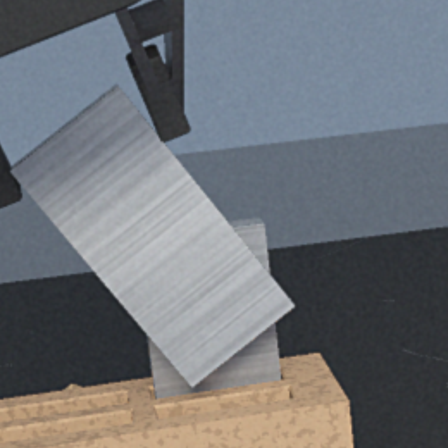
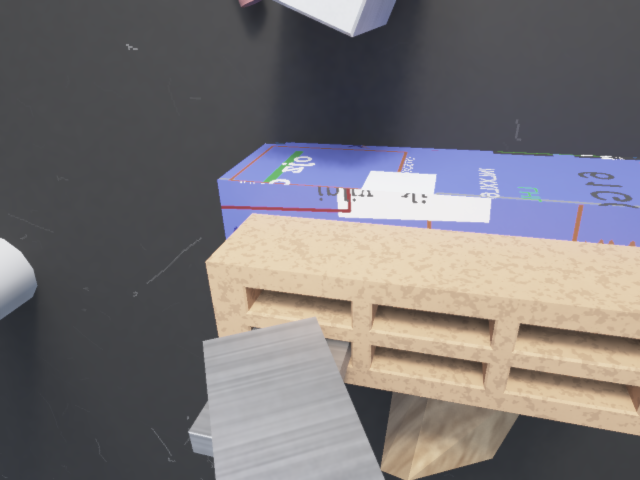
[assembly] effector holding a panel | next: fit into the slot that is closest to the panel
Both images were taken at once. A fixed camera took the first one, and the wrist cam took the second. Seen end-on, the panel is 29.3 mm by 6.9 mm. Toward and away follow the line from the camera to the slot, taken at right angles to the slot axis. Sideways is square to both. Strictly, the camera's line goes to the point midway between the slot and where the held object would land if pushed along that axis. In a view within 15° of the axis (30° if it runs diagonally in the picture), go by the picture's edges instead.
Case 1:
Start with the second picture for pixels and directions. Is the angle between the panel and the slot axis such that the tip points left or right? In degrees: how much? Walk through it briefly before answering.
Tip at [262, 337]
30 mm back along its center line: [287, 435]
If it were straight, that would be at [207, 431]
The difference has a component of 72.1 px right
At about 4.86 px/mm, that's 72.1 / 4.86 = 14.8 mm
Its rear end leans asin(14.8 / 30) = 30° that way, so its tip points left
Answer: 30 degrees left
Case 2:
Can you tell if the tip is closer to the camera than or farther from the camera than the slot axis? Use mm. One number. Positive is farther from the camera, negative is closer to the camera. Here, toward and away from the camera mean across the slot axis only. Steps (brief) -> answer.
The second picture: tip at [262, 337], slot at [296, 307]
The first picture: tip at [242, 343], slot at [224, 401]
Let g be the gap along the axis, d the offset away from the second picture's camera, and s the offset to the right in the second picture
s ≈ -4.3 mm
In the second picture it looks 11.1 mm out along the axis: 0.65 g + 0.76 d + 0.02 s = 11.1
In the first picture it looks 12.5 mm out along the axis: 0.94 g + 0.31 d + 0.12 s = 12.5
Solving: g = 12.5 mm, d = 4.0 mm
Answer: +4.0
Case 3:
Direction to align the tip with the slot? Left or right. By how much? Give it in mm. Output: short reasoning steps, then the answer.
Tip at [262, 337], slot at [296, 307]
Gap along the axis ≈ 12.5 mm
Pushed straight in, it lands at [278, 309]
Its miss has a component of 15.1 px left
Scale that way ≈ 3.55 px/mm
Offset = 15.1 / 3.55 = 4.3 mm
Answer: 4.3 mm right
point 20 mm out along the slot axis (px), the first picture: [214, 317]
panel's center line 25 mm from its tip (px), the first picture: [172, 259]
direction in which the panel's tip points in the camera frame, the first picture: [0.59, 0.75, 0.30]
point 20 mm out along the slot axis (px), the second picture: [271, 355]
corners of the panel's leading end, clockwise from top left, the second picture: [202, 340], [315, 315], [316, 335], [207, 360]
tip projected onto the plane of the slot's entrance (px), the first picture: [248, 395]
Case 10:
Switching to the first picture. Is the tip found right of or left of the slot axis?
right
